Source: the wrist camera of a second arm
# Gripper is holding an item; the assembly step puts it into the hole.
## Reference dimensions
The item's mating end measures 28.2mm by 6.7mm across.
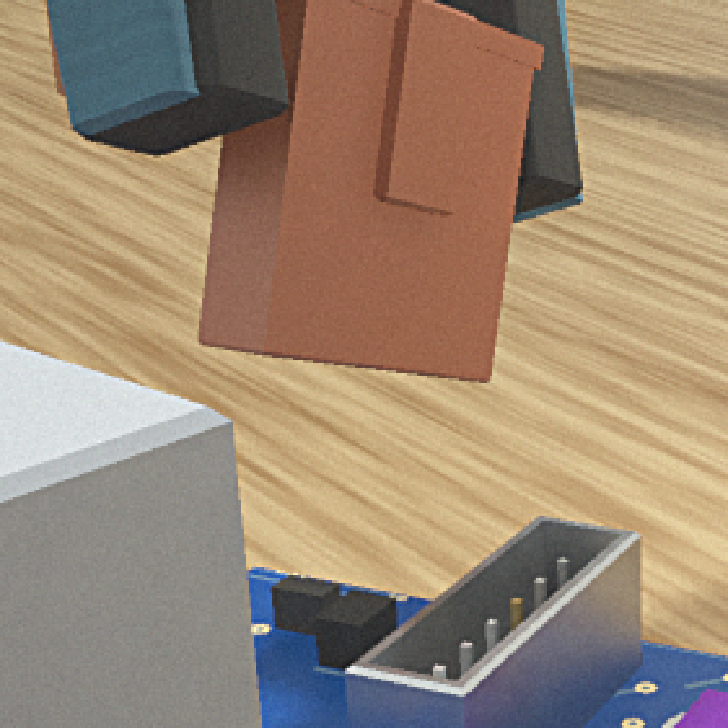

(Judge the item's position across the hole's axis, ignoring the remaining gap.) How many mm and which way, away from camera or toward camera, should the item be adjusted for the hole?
17.7 mm toward the camera.

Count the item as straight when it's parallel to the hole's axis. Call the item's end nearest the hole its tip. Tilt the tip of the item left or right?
Right

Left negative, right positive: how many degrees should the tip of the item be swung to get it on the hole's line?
10°

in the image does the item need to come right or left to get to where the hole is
right

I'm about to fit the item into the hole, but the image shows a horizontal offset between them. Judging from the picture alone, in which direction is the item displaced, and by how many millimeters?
Left, 10.8 mm.

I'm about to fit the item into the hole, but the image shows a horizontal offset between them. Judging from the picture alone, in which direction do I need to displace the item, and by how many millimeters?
Right, 10.8 mm.

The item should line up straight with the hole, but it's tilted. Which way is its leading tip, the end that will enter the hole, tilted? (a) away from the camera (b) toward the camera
b

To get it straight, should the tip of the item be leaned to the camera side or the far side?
Lean it 18° to the far side.

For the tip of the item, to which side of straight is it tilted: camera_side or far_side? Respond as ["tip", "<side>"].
["tip", "camera_side"]
